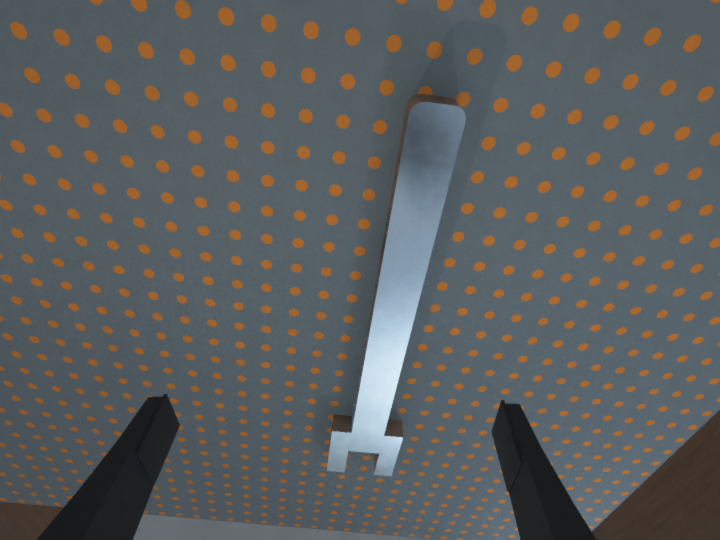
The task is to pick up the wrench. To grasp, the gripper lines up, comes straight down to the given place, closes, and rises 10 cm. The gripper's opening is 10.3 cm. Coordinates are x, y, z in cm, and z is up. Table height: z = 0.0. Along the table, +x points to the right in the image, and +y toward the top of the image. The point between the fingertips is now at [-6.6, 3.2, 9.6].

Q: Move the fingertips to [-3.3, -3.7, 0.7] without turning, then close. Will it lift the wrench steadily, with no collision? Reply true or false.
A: true

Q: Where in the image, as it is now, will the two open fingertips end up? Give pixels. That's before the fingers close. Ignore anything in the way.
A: [318, 354] and [492, 357]

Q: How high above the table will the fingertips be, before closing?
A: 0.7 cm

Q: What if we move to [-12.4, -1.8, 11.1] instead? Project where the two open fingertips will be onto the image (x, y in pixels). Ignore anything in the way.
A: [38, 526] and [319, 533]

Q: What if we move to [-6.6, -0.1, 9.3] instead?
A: [201, 458] and [477, 464]

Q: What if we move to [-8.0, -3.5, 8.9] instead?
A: [189, 492] and [429, 497]

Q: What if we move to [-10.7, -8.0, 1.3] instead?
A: [207, 406] and [366, 409]

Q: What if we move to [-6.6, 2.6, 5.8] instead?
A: [214, 339] and [469, 343]

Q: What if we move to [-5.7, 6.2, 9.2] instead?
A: [183, 333] and [544, 339]

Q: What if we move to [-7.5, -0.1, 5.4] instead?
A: [210, 373] and [438, 378]
